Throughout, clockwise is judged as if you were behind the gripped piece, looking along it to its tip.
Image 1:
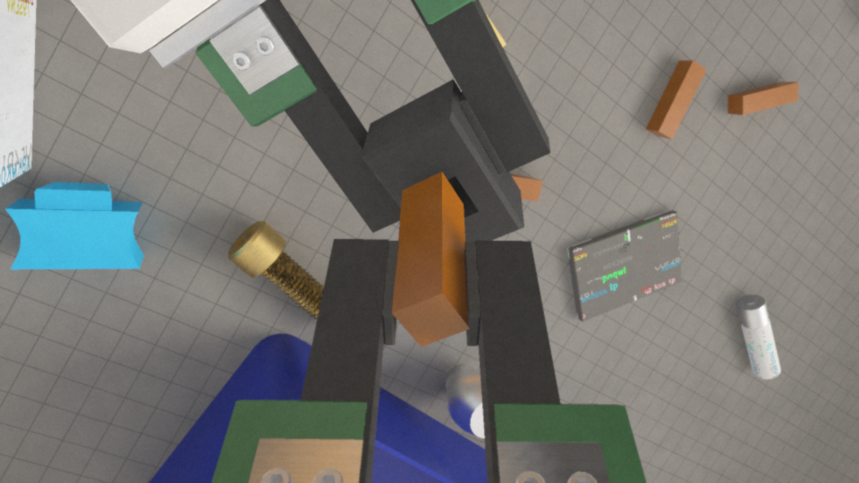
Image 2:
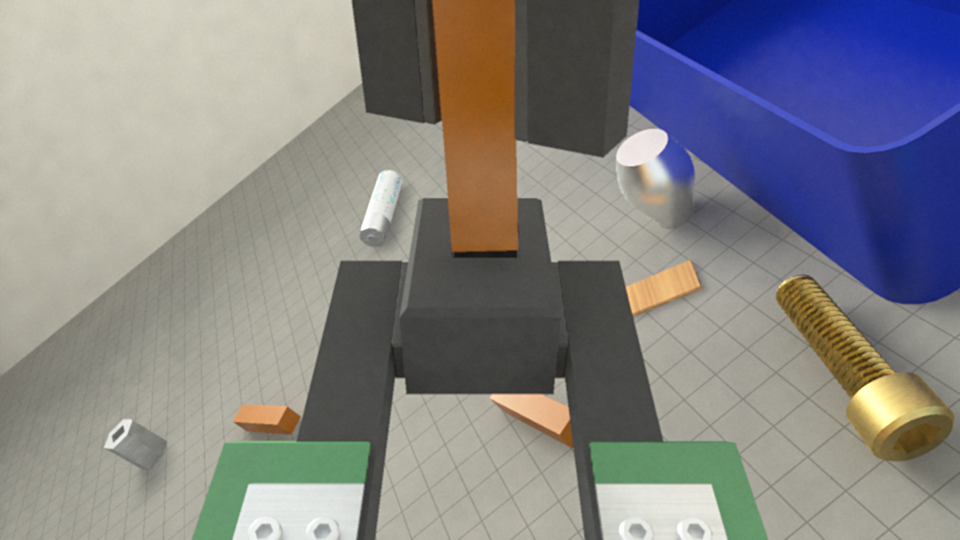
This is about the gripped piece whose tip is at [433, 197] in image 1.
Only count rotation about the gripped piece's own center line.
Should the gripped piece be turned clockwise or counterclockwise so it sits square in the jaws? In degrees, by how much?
clockwise, 30°
